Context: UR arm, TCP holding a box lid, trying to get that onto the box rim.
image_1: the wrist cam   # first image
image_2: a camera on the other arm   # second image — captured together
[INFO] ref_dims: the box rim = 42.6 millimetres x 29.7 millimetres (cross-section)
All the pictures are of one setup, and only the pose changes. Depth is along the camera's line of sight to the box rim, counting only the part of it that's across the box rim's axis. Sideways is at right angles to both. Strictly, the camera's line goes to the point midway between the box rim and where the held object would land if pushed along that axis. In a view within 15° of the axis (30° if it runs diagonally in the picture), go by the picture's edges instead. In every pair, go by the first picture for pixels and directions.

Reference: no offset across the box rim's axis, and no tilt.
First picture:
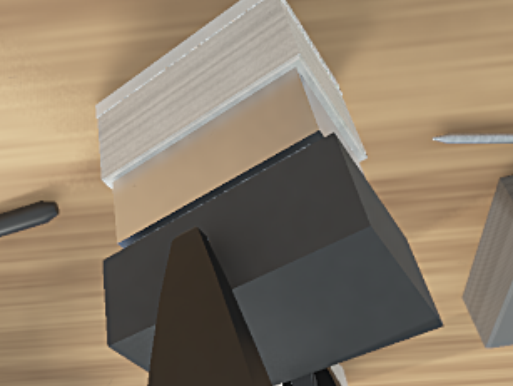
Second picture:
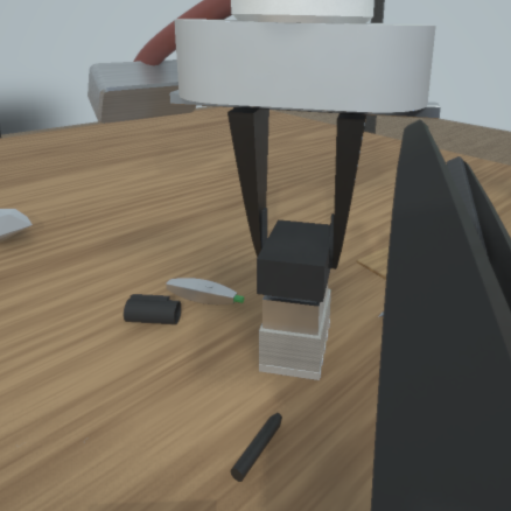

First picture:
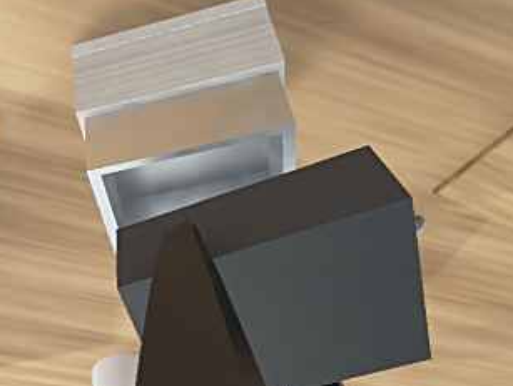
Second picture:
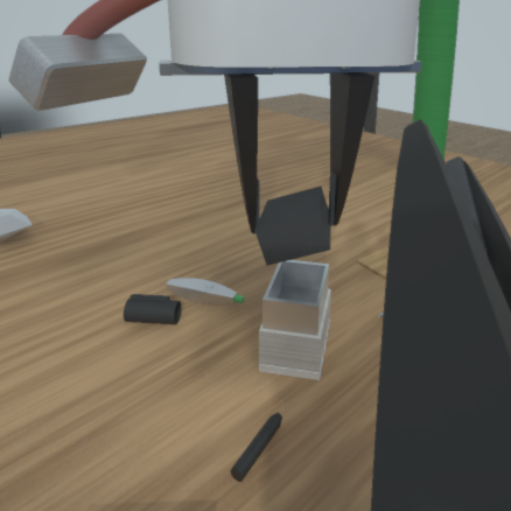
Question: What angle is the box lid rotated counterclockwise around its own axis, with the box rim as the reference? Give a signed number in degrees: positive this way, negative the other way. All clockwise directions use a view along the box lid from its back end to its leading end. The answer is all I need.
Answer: 7.0
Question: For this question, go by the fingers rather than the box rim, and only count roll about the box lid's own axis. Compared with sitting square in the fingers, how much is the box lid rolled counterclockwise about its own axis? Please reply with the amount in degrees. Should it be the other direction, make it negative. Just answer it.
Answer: -19.5
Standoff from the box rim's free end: 20.7 mm

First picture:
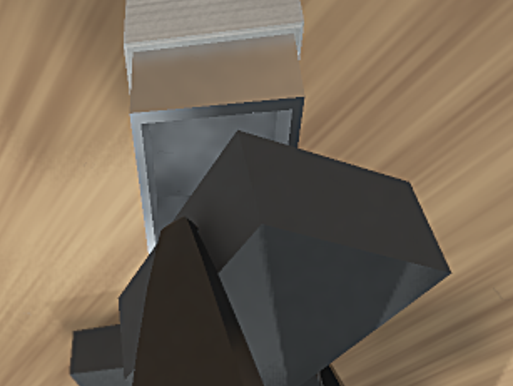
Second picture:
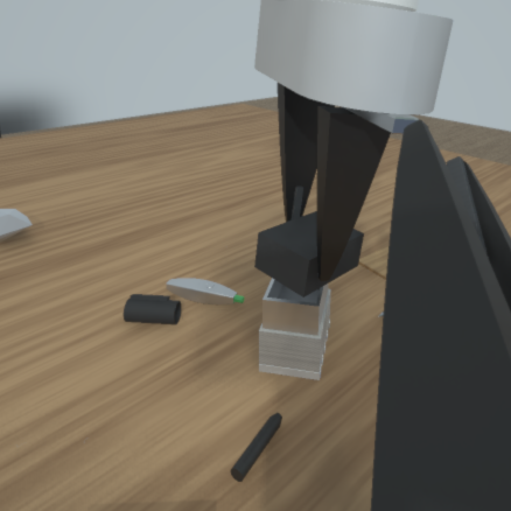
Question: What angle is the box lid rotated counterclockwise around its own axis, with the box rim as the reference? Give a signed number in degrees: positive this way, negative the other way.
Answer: -30.6
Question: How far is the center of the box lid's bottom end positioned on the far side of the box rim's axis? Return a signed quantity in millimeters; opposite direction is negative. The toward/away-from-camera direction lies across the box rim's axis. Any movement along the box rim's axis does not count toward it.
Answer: 4.0
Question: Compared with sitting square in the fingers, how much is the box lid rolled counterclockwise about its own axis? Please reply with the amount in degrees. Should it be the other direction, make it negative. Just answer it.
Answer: 28.9
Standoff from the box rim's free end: 11.4 mm
